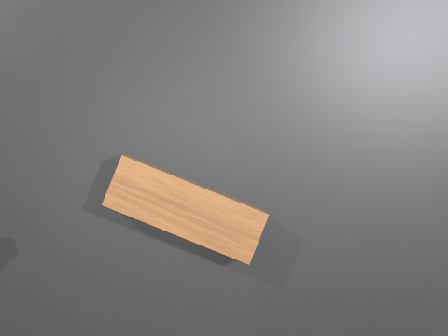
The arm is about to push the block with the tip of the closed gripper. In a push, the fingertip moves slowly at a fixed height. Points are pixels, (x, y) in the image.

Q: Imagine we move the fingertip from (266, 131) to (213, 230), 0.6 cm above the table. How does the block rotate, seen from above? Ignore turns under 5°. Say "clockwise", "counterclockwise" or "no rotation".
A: clockwise

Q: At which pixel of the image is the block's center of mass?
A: (184, 207)
